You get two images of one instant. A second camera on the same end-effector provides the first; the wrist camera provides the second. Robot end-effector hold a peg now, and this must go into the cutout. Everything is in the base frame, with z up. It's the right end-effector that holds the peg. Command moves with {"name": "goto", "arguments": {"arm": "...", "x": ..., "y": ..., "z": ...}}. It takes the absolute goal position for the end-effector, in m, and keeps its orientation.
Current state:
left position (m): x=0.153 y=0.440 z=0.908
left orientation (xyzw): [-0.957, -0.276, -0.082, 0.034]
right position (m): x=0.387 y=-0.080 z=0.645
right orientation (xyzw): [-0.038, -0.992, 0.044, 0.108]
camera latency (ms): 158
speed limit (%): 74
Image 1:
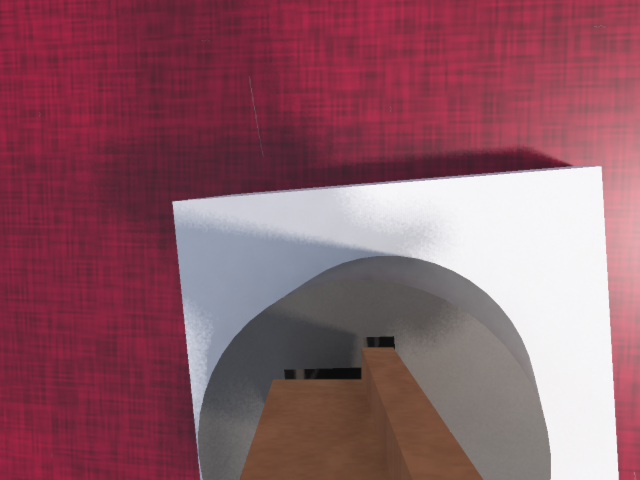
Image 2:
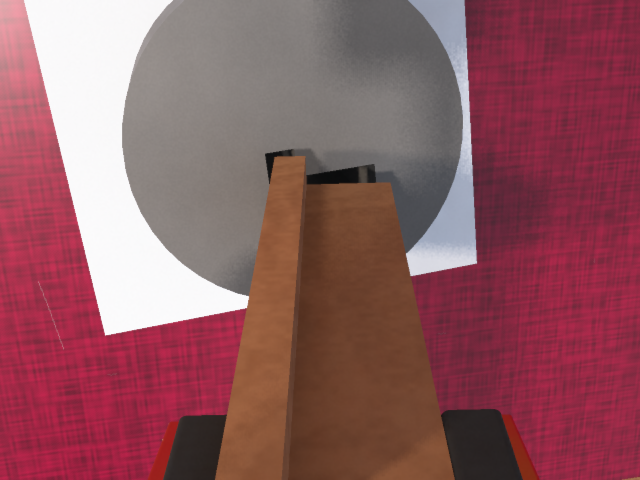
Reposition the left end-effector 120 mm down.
{"name": "goto", "arguments": {"arm": "left", "x": 0.153, "y": 0.440, "z": 0.788}}
